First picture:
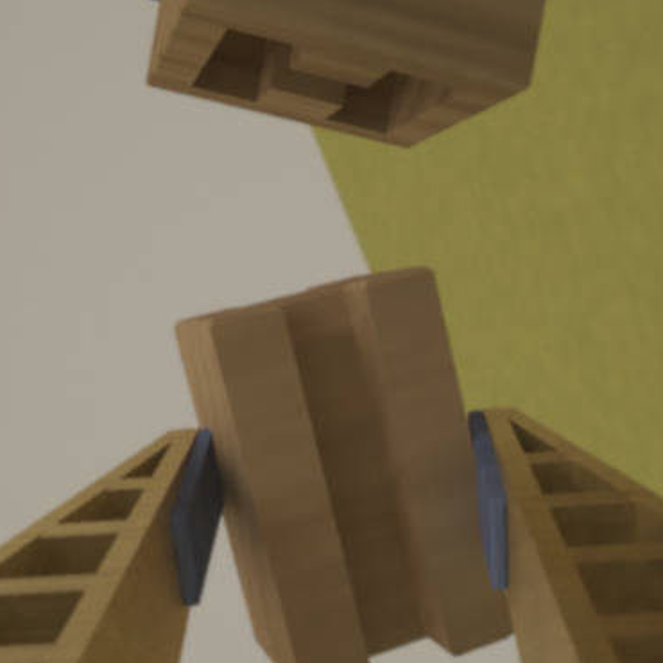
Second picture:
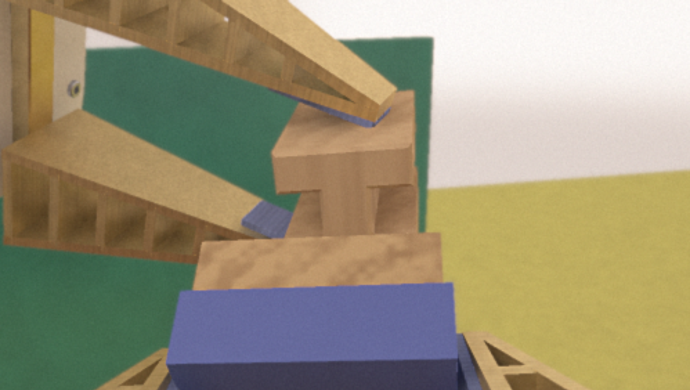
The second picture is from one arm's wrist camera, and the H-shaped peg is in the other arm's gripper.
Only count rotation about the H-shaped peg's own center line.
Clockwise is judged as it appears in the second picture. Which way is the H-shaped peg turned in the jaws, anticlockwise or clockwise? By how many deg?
19.8° anticlockwise
